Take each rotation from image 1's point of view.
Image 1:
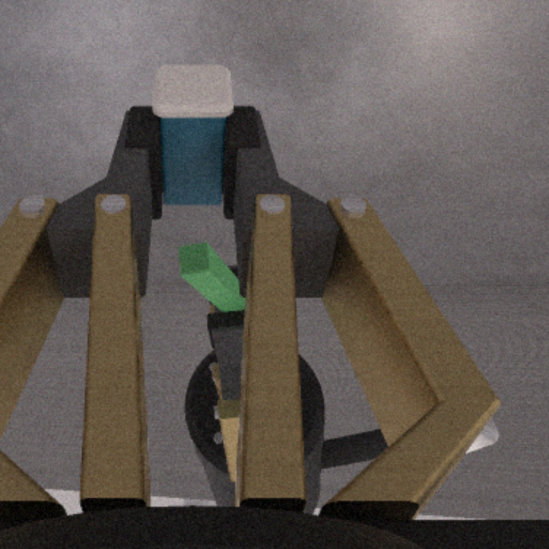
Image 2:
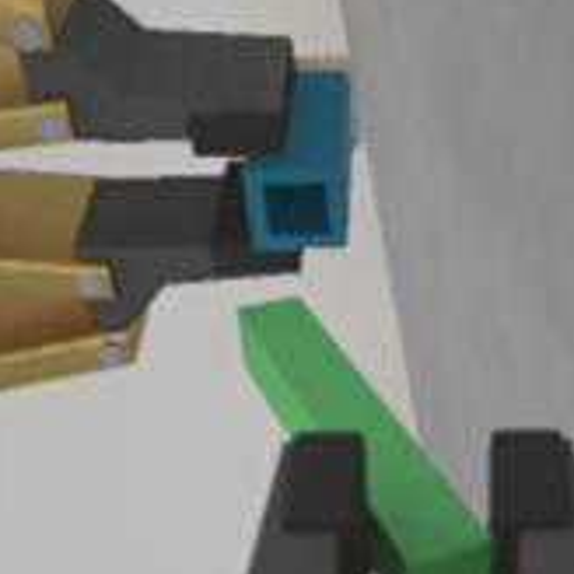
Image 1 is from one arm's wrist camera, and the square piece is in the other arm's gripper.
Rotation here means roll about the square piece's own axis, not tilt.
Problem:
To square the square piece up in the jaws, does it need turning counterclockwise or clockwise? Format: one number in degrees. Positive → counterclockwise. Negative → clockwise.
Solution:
3.1
